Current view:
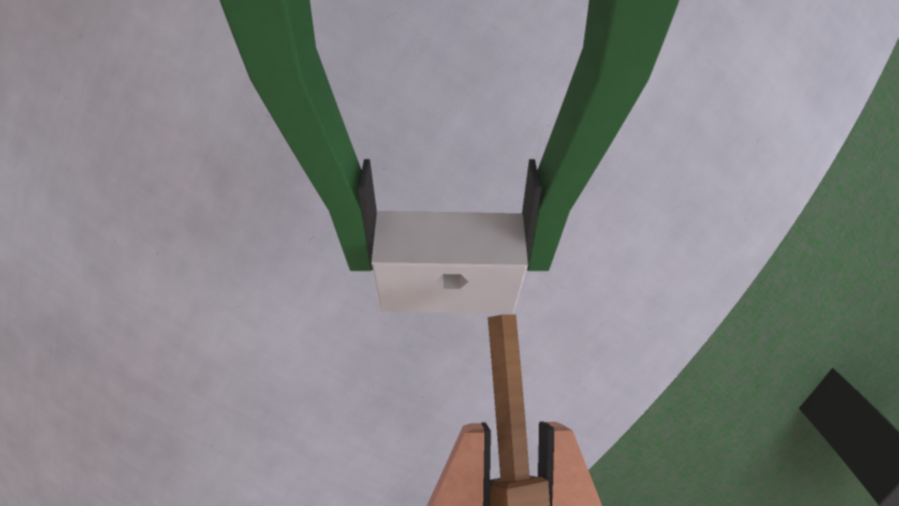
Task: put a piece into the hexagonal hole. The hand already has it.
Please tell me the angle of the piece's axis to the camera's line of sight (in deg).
81.5

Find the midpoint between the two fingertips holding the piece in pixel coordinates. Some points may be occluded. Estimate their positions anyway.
(516, 425)

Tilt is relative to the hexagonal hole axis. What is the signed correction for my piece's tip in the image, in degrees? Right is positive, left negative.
3.2°

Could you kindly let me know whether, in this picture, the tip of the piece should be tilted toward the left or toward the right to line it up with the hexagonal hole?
The tip should be tilted toward the right.

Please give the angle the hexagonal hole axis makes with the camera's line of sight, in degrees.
59.3

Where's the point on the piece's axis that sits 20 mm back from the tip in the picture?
(508, 397)

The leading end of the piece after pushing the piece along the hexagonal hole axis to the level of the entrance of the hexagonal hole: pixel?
(499, 277)

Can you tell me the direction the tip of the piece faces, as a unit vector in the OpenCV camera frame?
[-0.07, -0.96, 0.28]

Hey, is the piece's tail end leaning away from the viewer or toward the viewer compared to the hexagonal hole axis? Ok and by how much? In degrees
17.8 degrees away

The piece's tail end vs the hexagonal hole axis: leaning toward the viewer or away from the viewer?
away

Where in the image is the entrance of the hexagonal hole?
(451, 281)

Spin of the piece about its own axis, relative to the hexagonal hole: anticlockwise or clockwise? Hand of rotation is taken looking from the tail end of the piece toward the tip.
clockwise

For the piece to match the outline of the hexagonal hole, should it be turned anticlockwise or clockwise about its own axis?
anticlockwise

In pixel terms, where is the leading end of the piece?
(501, 317)

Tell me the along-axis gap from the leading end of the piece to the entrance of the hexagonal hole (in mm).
11
